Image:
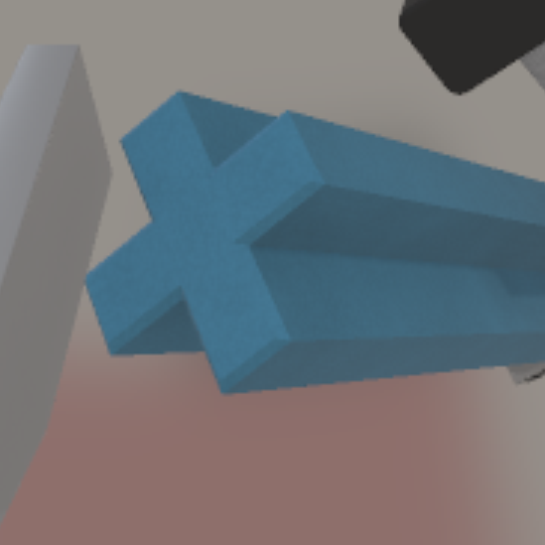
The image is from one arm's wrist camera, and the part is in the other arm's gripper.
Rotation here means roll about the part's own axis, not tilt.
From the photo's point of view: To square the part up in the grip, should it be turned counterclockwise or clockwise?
clockwise
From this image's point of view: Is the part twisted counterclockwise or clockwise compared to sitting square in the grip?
counterclockwise
